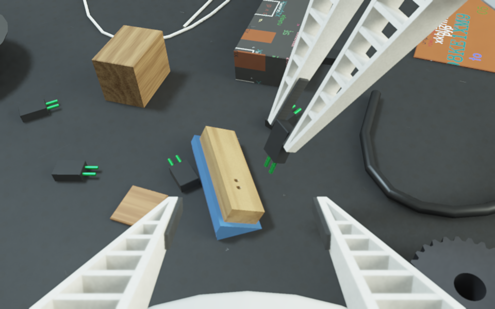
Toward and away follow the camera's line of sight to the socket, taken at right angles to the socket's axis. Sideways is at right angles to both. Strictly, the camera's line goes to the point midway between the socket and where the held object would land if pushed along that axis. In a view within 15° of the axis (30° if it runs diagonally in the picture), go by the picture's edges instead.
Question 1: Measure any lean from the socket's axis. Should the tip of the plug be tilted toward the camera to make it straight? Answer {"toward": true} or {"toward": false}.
{"toward": false}

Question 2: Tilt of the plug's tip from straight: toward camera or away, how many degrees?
Toward, 4°

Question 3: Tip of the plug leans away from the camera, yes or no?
No

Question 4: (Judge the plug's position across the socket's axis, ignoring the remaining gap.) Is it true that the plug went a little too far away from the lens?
No

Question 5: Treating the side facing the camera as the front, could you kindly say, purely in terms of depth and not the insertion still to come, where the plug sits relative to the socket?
In front of it

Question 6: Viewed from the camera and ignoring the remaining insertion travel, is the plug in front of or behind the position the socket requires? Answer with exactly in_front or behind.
in_front

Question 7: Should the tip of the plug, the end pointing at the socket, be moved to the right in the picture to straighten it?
No

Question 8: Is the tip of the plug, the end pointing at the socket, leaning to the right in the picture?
Yes

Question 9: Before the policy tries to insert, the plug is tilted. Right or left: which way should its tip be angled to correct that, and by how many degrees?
Left, 8 degrees

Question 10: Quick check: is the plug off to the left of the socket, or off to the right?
It's off to the right.
